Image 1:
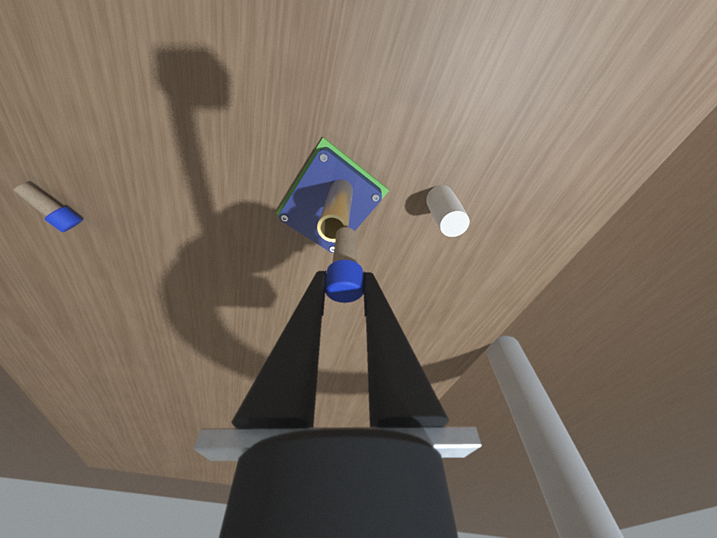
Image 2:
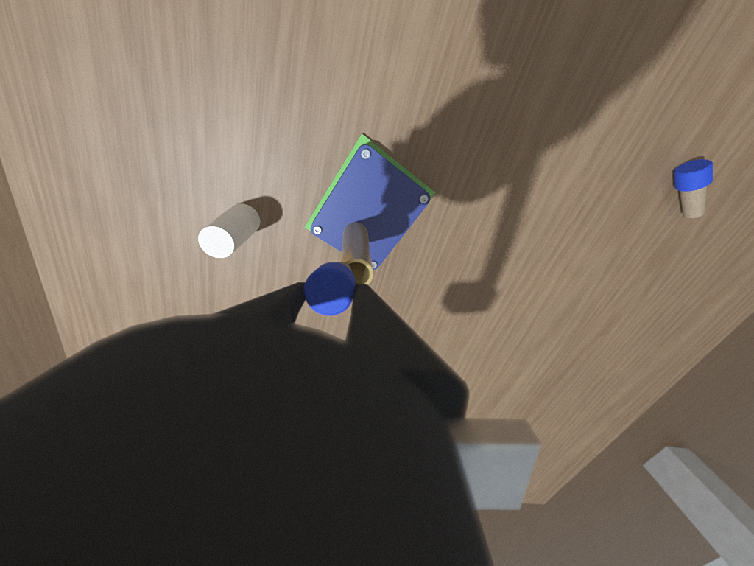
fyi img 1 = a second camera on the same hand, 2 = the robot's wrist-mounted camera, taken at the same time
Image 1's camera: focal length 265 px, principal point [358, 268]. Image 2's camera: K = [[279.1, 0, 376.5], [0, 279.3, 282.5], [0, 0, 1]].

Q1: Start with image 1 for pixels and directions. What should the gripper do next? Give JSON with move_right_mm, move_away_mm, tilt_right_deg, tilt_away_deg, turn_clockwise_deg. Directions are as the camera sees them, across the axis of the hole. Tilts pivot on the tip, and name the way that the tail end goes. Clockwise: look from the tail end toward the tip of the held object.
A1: {"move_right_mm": -8.9, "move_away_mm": -0.9, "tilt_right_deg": -6, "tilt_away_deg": -16, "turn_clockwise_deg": 0}
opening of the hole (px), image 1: [332, 228]
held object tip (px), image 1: [345, 234]
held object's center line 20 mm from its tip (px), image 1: [345, 258]
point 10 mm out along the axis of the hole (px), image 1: [330, 236]
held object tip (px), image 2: [340, 272]
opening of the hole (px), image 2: [356, 274]
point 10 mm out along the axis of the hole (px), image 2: [356, 282]
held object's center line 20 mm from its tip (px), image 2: [336, 279]
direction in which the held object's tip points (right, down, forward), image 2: [-0.02, -0.22, 0.98]
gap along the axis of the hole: 2 mm
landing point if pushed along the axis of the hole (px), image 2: [340, 270]
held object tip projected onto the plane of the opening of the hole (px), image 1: [345, 232]
